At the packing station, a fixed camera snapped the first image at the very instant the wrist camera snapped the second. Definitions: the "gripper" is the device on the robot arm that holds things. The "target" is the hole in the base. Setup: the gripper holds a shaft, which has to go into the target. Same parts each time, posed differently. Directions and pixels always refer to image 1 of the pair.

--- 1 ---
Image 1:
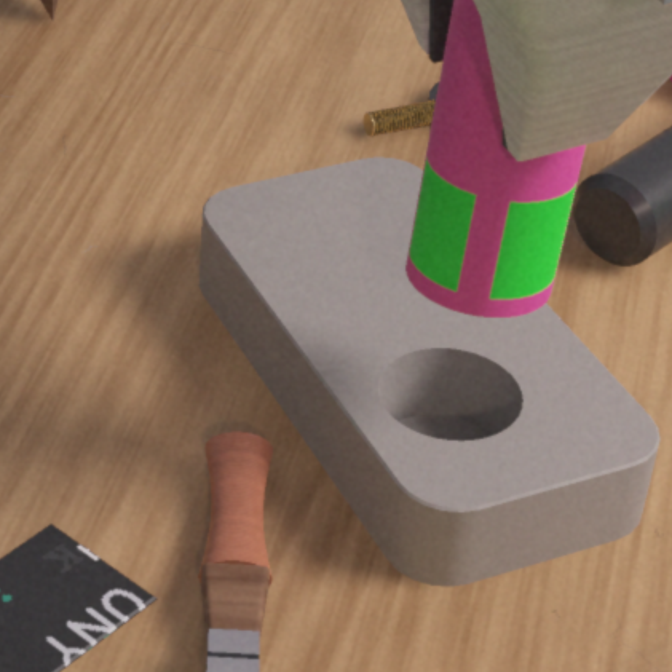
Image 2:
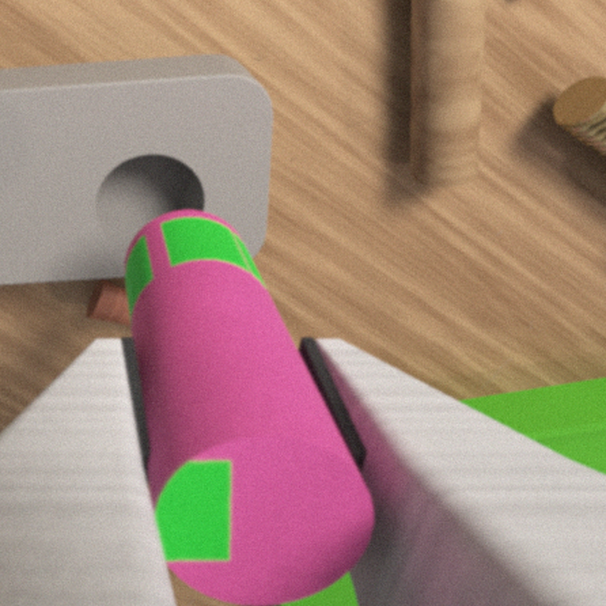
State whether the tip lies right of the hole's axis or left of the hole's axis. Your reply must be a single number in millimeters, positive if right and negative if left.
1.5
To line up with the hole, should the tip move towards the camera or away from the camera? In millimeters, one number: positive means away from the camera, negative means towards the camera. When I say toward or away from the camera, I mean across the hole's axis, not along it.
2.5
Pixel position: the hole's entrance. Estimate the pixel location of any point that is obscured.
(450, 393)

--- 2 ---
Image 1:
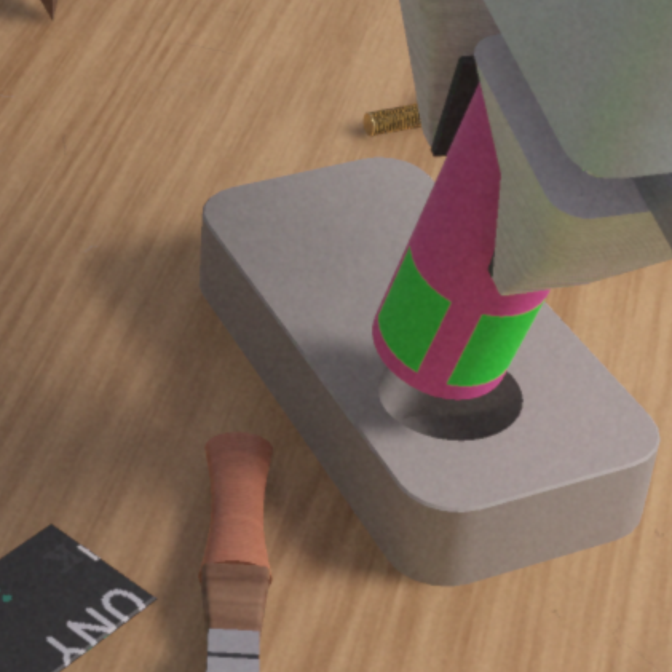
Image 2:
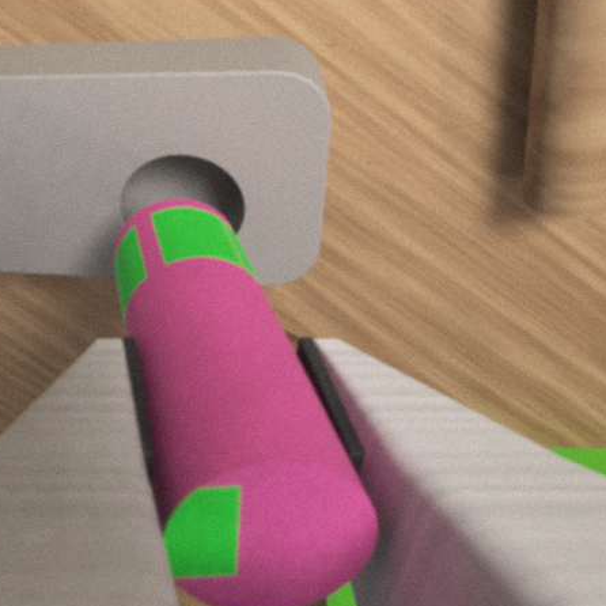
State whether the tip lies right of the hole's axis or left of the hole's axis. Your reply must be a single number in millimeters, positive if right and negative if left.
-2.6
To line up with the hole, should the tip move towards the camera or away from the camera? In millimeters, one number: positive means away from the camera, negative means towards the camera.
1.2
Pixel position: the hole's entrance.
(450, 393)

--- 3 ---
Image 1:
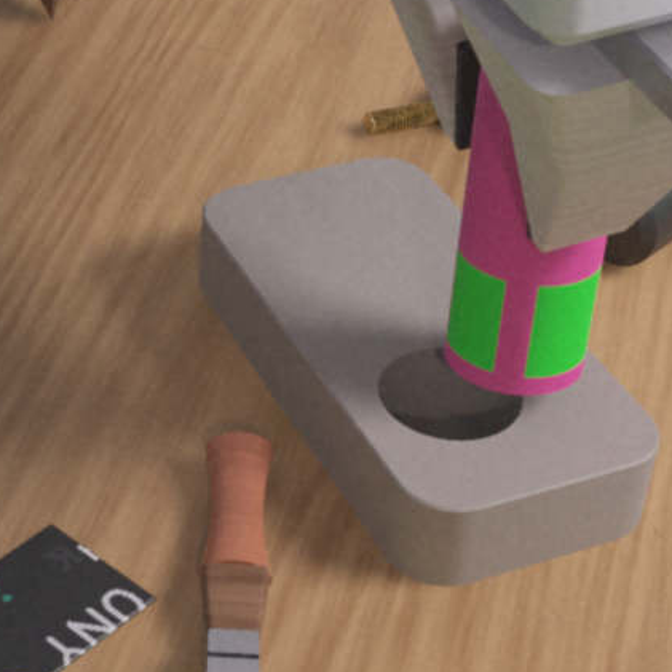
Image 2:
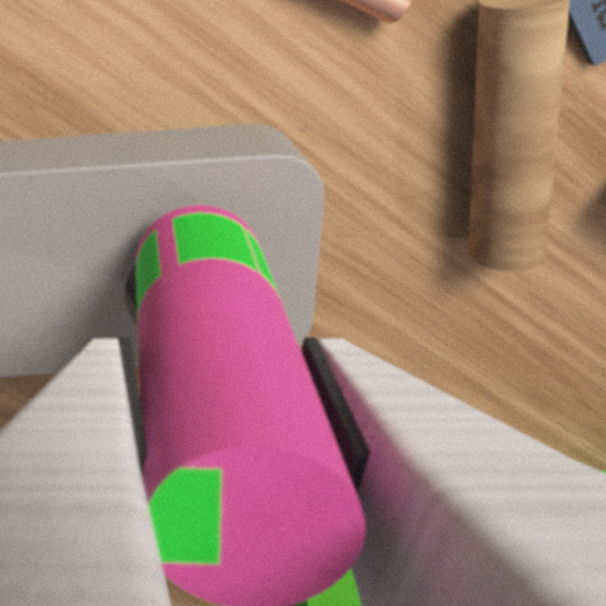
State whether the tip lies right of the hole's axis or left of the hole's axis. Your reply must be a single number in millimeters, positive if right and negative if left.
8.5
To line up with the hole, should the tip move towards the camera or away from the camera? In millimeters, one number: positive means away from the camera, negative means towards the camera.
-4.6
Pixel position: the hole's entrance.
(450, 393)

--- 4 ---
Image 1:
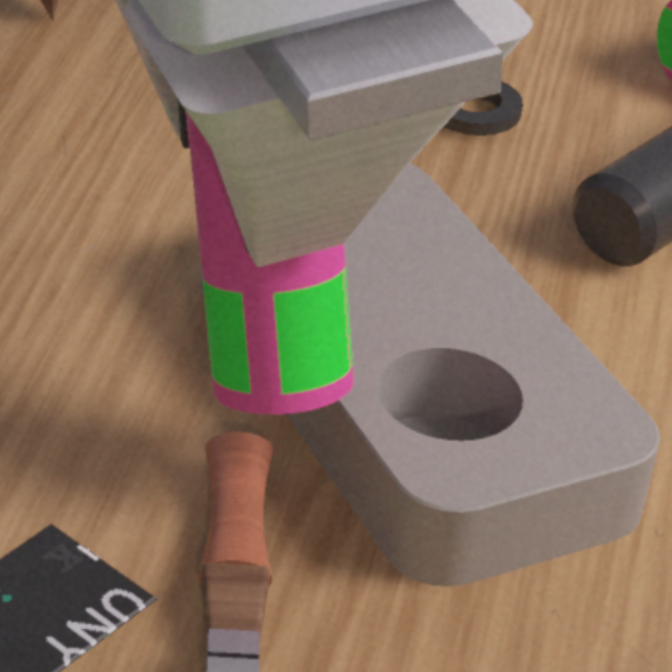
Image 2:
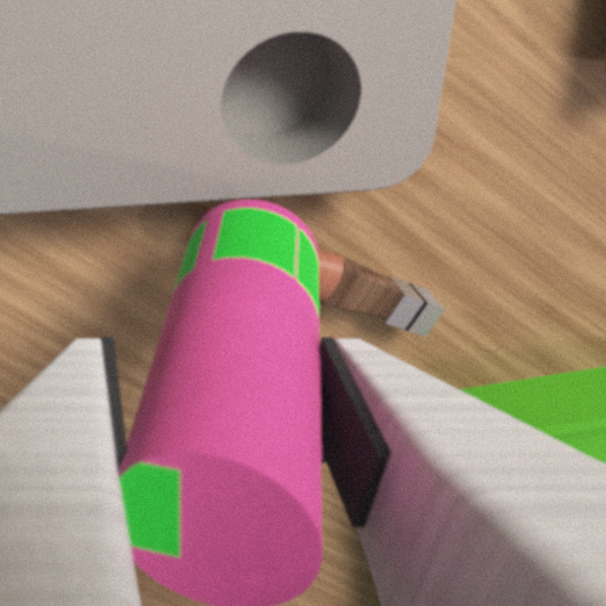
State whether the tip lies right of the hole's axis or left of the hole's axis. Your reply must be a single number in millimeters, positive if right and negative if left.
-25.0
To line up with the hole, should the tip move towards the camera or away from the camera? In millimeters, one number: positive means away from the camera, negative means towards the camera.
7.9
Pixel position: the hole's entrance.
(450, 393)
